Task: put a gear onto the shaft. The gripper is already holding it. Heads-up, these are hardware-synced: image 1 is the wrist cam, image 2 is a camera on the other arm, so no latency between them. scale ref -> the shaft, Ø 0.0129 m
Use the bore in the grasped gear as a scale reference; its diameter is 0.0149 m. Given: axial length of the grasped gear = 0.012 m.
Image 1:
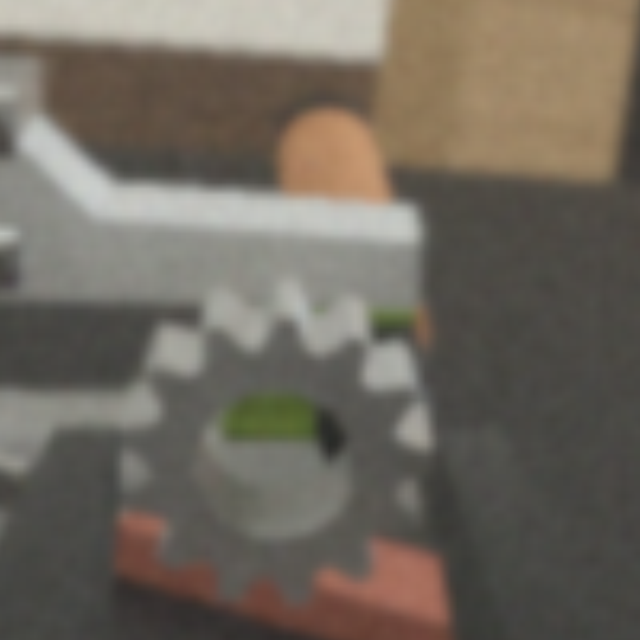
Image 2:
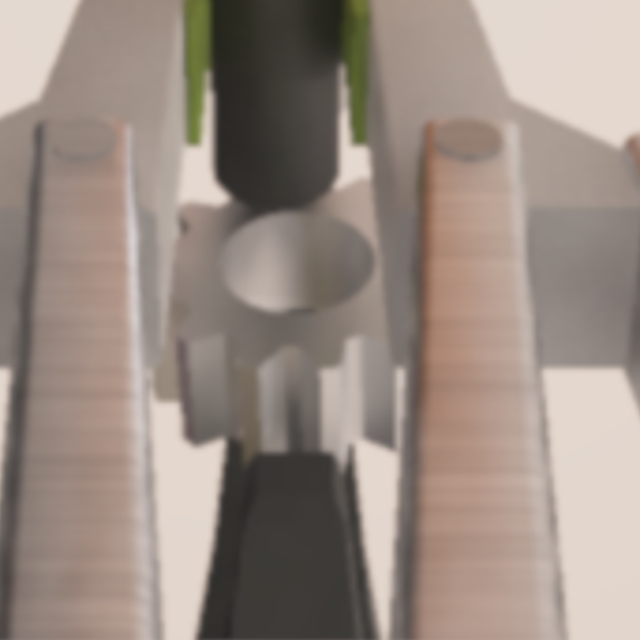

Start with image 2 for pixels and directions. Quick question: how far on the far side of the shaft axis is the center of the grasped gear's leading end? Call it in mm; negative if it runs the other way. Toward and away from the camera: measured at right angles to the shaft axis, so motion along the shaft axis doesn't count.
-10.4
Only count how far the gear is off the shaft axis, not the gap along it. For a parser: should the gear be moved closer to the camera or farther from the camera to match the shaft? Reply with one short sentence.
It should be moved farther from the camera.
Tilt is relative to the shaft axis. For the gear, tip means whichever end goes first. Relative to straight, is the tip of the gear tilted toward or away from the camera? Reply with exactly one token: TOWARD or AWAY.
AWAY
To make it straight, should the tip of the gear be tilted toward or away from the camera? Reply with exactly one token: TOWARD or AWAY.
TOWARD
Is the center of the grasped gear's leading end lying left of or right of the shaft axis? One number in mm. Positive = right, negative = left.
2.1
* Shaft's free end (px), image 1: (379, 435)
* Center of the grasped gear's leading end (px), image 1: (276, 419)
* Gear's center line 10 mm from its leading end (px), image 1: (275, 458)
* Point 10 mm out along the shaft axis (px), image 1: (387, 478)
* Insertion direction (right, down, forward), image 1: [0.01, -0.35, 0.94]
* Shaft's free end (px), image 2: (276, 185)
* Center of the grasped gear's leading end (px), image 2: (297, 259)
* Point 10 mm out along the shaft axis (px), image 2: (276, 263)
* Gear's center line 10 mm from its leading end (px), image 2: (300, 343)
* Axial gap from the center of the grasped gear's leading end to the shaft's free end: 0.8 mm
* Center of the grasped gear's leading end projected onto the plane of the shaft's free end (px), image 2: (297, 253)
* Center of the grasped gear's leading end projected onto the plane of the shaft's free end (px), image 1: (276, 416)
